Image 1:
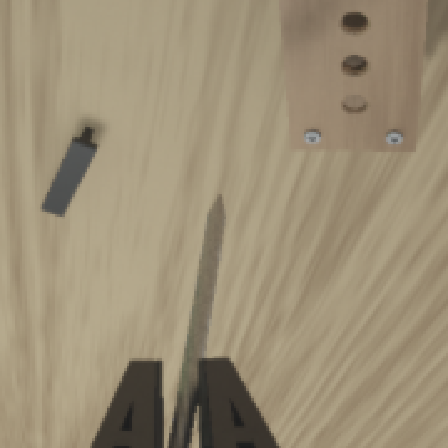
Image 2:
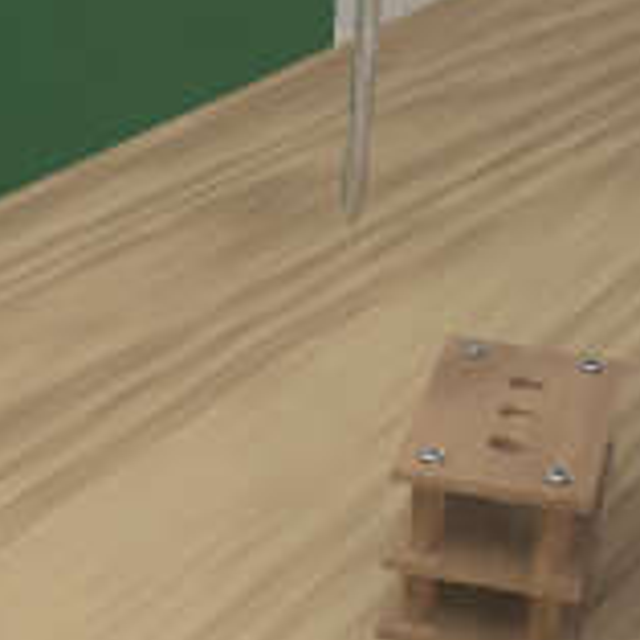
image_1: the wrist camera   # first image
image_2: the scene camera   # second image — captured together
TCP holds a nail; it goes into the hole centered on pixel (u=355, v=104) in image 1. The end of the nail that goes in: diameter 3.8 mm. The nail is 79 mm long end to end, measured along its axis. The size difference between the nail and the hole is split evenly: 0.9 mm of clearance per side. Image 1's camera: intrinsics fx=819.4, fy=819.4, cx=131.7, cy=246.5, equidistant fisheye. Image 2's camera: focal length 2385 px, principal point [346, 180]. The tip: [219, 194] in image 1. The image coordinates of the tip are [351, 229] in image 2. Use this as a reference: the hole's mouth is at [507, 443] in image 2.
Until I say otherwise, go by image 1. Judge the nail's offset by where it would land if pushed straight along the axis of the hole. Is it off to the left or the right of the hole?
left
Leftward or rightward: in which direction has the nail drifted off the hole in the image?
Leftward
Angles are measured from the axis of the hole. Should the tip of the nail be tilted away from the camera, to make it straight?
No
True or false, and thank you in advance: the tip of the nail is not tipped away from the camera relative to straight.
False
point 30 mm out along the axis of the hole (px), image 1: [356, 206]
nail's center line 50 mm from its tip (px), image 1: [184, 413]
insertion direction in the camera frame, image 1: [0.17, -0.81, 0.57]
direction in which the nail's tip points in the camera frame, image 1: [0.18, -0.79, 0.59]
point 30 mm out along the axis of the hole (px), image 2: [526, 263]
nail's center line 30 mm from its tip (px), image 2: [366, 41]
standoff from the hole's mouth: 30 mm
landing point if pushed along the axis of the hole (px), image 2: [336, 406]
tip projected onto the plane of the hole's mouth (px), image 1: [232, 94]
